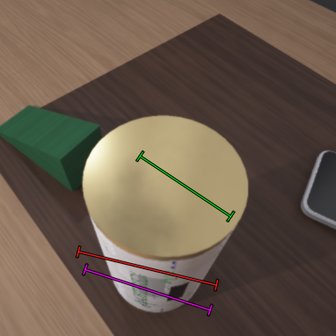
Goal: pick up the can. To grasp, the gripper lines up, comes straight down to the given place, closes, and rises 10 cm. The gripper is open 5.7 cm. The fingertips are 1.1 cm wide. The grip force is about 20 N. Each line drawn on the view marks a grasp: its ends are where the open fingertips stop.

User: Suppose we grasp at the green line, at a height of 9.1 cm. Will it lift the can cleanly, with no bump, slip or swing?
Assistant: No
